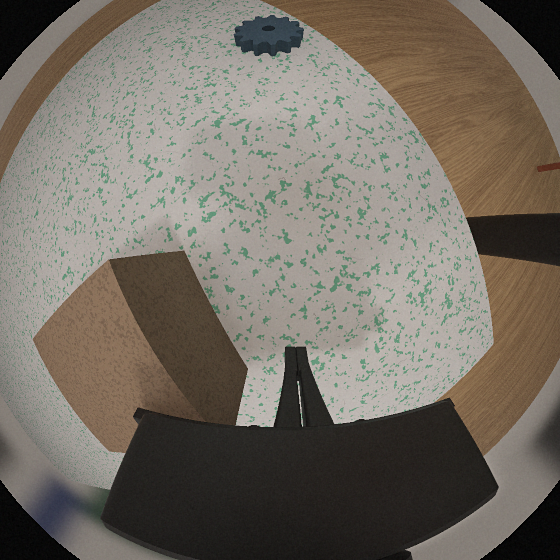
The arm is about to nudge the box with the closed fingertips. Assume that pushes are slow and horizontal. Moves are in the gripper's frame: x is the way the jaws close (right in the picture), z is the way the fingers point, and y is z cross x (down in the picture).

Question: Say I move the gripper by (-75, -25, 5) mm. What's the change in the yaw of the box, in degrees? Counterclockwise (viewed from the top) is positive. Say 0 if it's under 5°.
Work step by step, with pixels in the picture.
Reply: The push goes from (295, 352) to (163, 304).
In the picture, it goes mostly left.
The center of mass is at (133, 361). Projected to the push's height, it's at (143, 352).
The push's line passes above the center of mass.
Pushing left, above the center of mass, turns it counterclockwise.
Answer: 16
